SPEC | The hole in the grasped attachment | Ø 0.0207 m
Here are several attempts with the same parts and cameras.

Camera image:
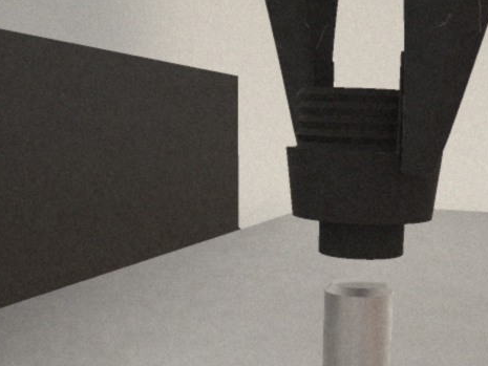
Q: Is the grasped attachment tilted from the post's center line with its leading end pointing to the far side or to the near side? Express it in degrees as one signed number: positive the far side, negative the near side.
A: 0

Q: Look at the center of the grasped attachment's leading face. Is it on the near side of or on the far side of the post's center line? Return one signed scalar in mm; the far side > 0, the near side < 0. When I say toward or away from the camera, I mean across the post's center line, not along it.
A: 0

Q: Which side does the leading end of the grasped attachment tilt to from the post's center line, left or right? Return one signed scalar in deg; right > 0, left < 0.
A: 0

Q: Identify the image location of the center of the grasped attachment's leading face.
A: [360, 253]

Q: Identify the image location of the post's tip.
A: [359, 282]

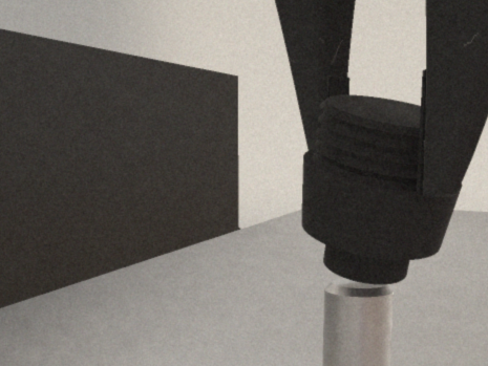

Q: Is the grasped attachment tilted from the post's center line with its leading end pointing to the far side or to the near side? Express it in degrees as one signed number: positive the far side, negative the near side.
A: 11

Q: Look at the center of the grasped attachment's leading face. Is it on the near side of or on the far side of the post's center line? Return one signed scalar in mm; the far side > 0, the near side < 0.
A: -1

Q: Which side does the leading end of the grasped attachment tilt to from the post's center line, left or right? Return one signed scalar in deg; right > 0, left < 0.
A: -8

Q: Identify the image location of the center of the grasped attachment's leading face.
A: [364, 267]

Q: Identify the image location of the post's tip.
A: [359, 282]

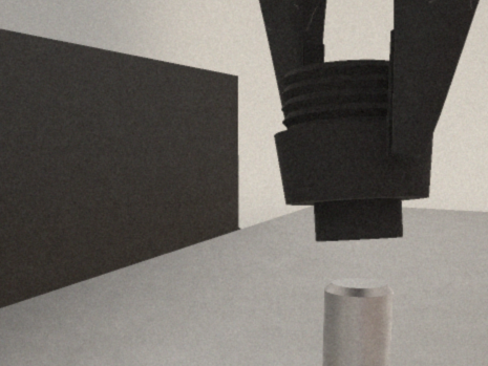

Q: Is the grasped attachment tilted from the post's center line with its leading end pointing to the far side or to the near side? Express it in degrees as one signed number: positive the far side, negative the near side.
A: -7

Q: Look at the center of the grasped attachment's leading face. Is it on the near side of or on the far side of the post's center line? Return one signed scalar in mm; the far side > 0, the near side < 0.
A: -6

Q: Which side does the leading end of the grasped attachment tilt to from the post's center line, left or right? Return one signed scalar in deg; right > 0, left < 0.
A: 5

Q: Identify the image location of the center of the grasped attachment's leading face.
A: [359, 239]

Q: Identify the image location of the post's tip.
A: [359, 282]

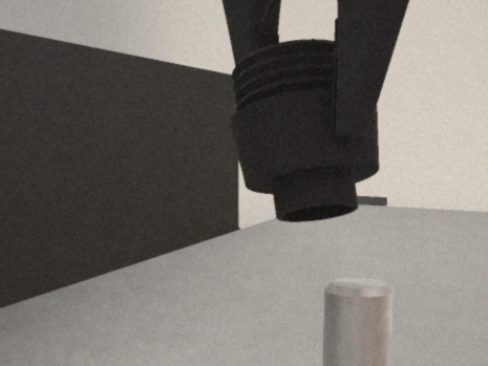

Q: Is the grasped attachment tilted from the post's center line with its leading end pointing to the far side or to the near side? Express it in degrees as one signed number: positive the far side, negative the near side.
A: -17

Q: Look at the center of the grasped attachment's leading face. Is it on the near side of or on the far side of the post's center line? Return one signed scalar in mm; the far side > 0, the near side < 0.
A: 8

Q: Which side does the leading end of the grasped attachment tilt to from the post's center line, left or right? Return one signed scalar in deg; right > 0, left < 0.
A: 10

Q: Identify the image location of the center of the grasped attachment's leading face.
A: [317, 213]

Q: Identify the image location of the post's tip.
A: [359, 282]

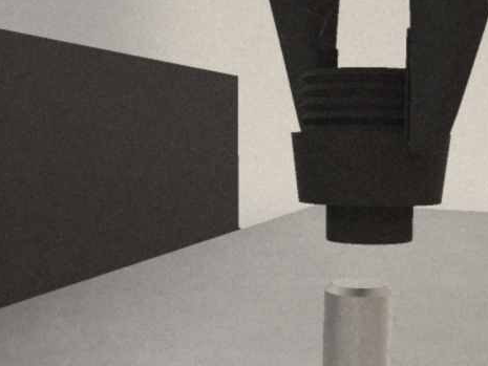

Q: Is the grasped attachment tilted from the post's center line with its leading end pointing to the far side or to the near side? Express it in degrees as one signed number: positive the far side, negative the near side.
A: -2

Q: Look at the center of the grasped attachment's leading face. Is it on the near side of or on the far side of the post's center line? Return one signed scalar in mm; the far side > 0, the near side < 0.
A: -4

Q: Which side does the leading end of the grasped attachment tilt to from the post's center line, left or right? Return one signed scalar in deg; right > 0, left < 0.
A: 1

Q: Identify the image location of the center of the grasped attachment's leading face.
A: [369, 240]

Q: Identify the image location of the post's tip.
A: [359, 282]

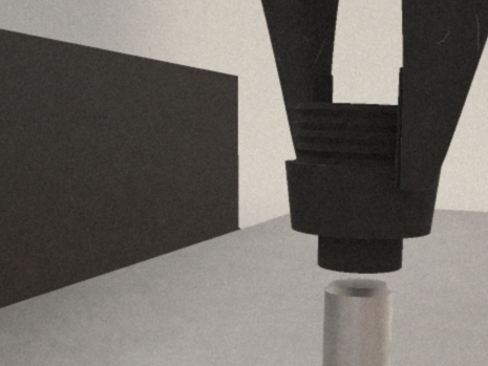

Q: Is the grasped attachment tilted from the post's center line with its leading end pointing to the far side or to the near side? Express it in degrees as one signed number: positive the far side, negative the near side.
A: 0

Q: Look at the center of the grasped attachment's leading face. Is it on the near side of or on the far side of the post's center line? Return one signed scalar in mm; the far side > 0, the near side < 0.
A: 0

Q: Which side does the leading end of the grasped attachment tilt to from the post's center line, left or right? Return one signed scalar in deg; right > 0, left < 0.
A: 0

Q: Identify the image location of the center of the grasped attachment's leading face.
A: [359, 266]

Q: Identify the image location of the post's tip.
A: [359, 282]

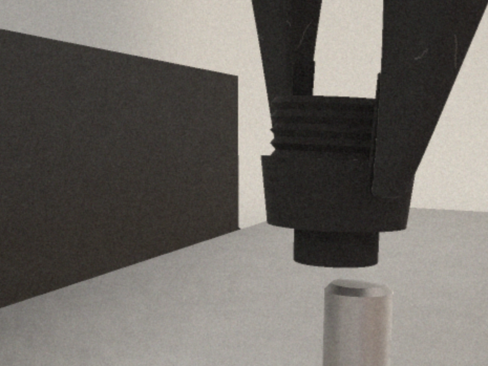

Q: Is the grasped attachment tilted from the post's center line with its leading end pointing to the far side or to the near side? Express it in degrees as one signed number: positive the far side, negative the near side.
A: -1

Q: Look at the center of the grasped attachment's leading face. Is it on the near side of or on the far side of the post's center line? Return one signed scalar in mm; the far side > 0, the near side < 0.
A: 0

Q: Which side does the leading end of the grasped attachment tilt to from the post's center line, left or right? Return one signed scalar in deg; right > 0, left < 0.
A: 0

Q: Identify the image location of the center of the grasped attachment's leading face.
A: [335, 261]

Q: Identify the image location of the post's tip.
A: [359, 282]

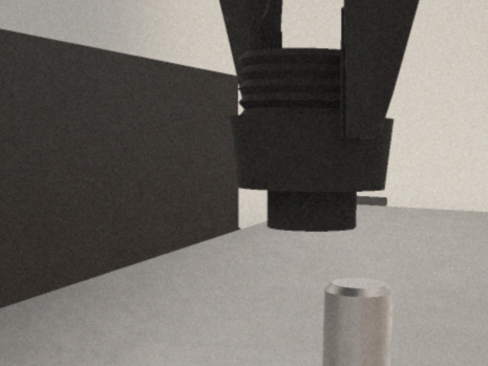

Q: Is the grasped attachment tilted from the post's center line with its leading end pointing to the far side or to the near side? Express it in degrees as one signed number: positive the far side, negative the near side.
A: -2

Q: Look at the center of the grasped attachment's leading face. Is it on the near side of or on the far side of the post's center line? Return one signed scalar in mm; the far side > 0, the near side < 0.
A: -8

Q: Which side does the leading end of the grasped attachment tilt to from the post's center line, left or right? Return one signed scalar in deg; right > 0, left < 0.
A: 1

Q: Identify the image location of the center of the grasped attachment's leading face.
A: [311, 227]

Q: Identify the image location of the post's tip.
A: [359, 282]
